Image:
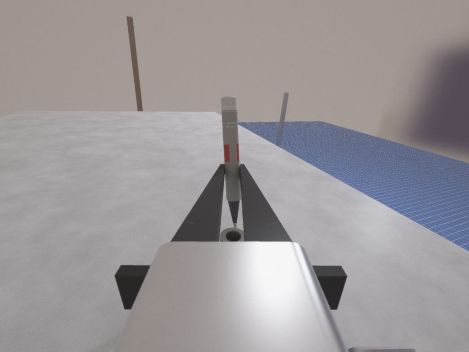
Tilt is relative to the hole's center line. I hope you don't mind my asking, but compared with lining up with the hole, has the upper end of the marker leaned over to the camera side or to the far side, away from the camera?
Far side
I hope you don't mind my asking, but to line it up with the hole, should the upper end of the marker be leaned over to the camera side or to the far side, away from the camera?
Camera side
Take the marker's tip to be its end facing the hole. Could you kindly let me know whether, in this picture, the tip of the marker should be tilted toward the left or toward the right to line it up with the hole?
The tip should be tilted toward the left.
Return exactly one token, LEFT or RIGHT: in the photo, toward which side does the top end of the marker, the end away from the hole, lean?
LEFT
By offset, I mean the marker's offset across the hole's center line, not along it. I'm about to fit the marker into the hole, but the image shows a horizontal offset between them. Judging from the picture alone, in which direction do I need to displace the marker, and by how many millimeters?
Left, 1.5 mm.
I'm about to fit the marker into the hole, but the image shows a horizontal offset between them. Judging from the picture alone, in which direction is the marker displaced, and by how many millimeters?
Right, 1.5 mm.
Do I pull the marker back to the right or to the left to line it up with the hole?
left
